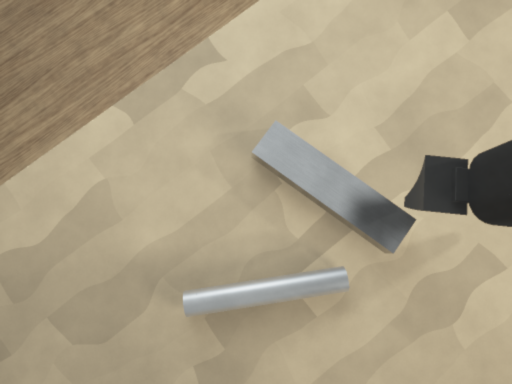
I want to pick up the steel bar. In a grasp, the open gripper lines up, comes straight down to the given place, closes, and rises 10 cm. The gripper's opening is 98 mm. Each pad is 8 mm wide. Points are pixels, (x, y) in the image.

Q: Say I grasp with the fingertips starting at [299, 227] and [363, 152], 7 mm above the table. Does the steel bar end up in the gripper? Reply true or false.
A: true
